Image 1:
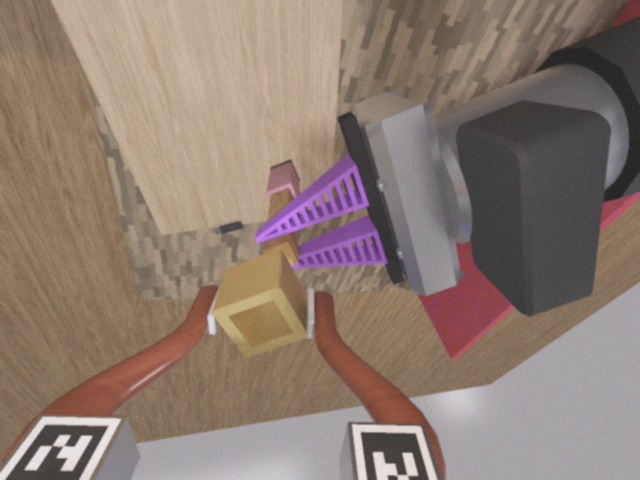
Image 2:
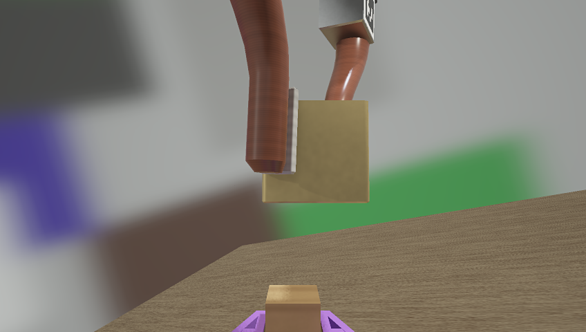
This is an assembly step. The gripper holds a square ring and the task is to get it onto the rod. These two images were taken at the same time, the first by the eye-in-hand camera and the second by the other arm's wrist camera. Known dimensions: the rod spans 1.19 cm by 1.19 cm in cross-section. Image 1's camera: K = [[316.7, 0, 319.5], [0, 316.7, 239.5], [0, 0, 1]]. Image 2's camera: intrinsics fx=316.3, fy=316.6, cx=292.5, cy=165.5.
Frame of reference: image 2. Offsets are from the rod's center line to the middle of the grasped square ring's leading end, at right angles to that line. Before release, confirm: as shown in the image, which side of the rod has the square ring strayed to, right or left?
Right
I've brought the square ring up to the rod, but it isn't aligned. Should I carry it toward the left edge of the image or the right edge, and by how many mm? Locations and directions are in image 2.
The left edge, 4.7 mm
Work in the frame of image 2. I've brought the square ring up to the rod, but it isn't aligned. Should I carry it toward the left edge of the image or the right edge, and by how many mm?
The left edge, 4.7 mm
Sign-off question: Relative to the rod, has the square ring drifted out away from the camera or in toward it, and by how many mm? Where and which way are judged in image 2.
Out away from the camera, 3.3 mm
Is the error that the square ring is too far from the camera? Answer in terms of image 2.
Yes
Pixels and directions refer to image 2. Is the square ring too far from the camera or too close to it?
Too far from the camera, by 3.3 mm.
